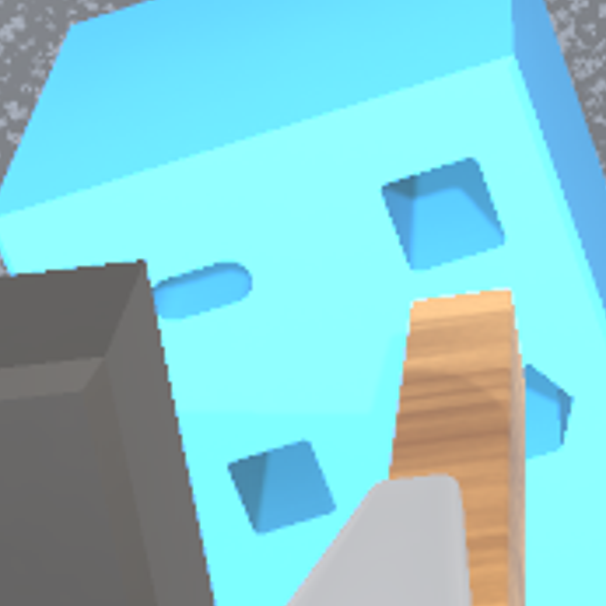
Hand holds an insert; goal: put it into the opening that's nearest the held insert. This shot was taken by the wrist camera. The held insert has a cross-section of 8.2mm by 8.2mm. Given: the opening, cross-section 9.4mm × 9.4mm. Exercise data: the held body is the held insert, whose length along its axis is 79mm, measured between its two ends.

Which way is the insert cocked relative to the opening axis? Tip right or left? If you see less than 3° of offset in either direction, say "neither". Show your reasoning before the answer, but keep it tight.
Tip at x=468, y=340
20 mm back along its center line: x=462, y=432
If it were straight, that would be at x=468, y=465
The difference has a component of 6.5 px left
At about 13.63 px/mm, that's 6.5 / 13.63 = 0.5 mm
Its rear end leans asin(0.5 / 20) = 1° that way, so its tip points right
So: neither

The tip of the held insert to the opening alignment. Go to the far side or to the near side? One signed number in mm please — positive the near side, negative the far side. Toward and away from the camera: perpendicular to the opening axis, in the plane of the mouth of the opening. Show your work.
Tip at x=468, y=340, opening at x=443, y=215
Gap along the axis ≈ 25.2 mm
Pushed straight in, it lands at x=467, y=212
Its miss has a component of 2.3 px to the near side
Scale that way ≈ 10.09 px/mm
Offset = 2.3 / 10.09 = 0.2 mm
So: -0.2

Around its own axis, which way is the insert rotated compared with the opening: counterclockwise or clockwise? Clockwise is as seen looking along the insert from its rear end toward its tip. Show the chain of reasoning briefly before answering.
Across its tip, its midline runs from x=417, y=347 to x=518, y=333
Matched to the opening, that would run from x=420, y=355 to x=516, y=325
So it's rolled about 10° clockwise
So: clockwise

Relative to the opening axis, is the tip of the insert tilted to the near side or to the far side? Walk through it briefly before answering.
If it were straight, the insert would be seen about 27° from end-on
It's seen about 19° from end-on
Its rear end leans 27 - 19 = 8° to the near side, so its tip points to the far side
So: far side
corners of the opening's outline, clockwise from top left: x=377, y=185, x=476, y=154, x=508, y=244, x=411, y=274
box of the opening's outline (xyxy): [377, 154, 508, 274]
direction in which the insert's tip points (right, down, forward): [-0.02, -0.20, 0.98]
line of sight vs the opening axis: 24°
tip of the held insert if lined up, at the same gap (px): x=441, y=343
